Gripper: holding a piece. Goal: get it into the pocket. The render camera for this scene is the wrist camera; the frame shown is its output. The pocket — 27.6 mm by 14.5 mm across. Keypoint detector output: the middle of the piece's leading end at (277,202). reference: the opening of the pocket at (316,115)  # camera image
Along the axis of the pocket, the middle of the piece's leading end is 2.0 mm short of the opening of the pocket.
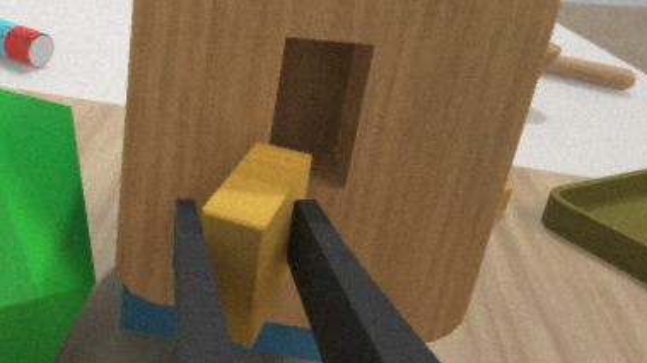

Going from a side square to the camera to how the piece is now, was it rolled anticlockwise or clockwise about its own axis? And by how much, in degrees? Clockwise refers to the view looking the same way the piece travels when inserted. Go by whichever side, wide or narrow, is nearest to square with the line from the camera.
Anticlockwise, 21 degrees
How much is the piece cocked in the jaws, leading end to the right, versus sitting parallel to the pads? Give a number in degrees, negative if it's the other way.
30
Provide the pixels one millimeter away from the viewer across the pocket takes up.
5.2
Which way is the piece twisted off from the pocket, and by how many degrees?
Counterclockwise, 2°
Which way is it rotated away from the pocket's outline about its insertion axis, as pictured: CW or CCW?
CCW
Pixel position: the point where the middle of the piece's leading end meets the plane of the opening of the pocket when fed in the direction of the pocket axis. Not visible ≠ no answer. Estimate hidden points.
(276,197)
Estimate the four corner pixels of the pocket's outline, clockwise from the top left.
(285,36), (374,44), (345,189), (263,178)
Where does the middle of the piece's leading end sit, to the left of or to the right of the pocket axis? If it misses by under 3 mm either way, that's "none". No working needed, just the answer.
Left
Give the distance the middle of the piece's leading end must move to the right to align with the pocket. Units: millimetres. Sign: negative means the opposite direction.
9.3
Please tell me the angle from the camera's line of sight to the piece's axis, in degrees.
33 degrees
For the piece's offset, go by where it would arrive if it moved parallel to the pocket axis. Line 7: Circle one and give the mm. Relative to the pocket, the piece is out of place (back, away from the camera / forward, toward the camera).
Back, away from the camera, 15.2 mm
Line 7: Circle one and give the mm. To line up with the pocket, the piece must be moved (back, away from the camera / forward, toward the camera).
Forward, toward the camera, 15.2 mm
